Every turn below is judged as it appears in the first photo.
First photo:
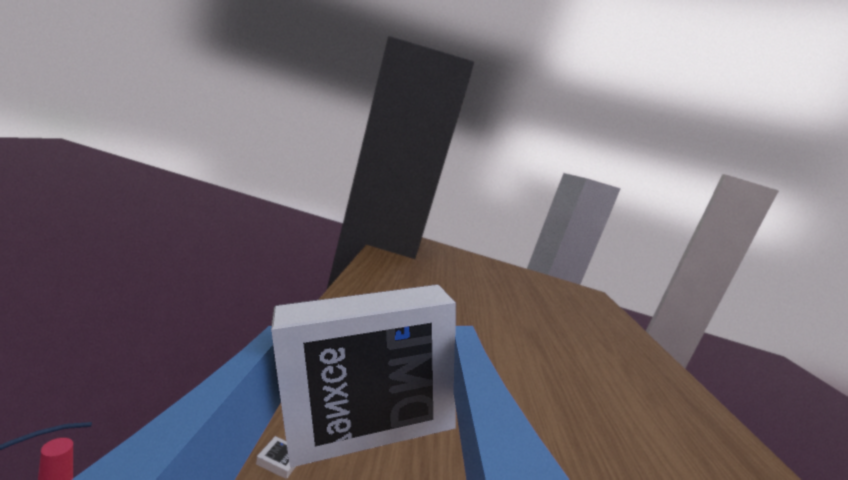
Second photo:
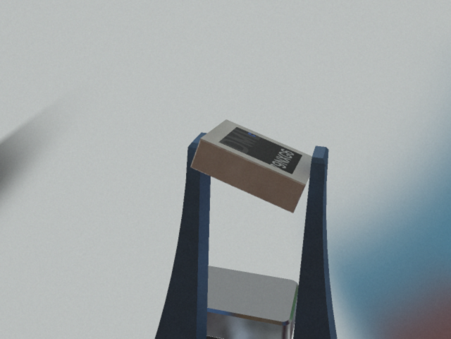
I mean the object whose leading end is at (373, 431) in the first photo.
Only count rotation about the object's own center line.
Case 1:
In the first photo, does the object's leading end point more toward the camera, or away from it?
Away
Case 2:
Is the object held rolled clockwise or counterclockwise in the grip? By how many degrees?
Counterclockwise, 17°
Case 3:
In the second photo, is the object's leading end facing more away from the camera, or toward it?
Toward
